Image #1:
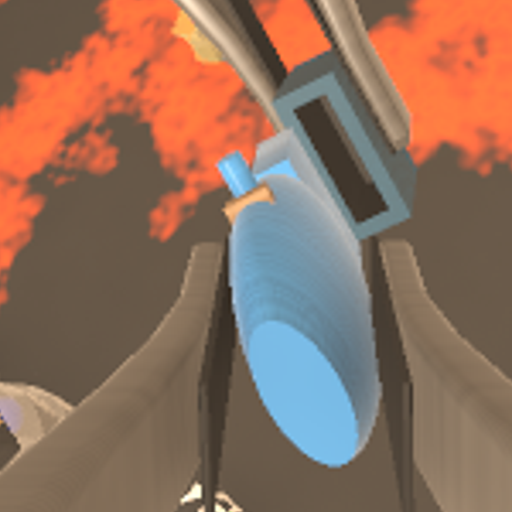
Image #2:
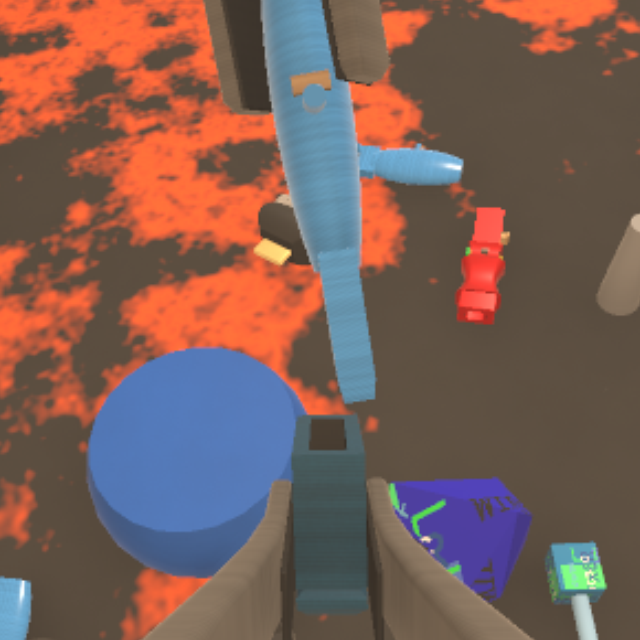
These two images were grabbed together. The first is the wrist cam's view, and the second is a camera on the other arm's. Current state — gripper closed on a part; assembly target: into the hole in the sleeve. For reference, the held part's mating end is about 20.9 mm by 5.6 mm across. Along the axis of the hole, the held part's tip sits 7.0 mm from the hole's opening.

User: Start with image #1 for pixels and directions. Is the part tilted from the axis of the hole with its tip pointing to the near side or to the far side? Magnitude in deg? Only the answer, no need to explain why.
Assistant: Far side, 6 deg
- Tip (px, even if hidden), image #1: [309, 188]
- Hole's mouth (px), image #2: [327, 432]

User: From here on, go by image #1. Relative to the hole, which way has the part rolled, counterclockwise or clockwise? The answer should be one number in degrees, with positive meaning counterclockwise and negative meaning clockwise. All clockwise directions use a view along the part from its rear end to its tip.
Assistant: 1
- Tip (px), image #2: [356, 390]

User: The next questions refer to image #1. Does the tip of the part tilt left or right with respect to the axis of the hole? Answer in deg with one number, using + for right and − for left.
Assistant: -5

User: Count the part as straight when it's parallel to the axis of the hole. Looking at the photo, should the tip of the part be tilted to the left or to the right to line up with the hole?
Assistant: To the right.
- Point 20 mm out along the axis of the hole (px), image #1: [327, 202]
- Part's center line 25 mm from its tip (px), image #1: [307, 239]
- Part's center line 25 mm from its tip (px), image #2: [332, 239]
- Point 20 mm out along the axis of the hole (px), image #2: [324, 312]
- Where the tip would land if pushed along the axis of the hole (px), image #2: [357, 431]
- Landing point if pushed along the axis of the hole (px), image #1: [314, 174]
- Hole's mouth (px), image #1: [341, 159]

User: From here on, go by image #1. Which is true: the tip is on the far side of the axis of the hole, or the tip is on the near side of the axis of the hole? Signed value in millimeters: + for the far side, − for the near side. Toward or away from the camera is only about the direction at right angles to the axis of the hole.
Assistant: 3.8

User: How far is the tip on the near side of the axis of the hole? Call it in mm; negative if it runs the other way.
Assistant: -3.8

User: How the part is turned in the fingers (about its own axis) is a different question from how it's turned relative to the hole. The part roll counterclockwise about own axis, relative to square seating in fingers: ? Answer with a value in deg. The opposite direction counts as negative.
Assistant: 28

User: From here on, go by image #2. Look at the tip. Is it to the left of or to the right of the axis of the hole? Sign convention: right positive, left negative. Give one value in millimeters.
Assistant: 4.9

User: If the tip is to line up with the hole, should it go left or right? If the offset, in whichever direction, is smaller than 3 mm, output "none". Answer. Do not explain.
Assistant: Left
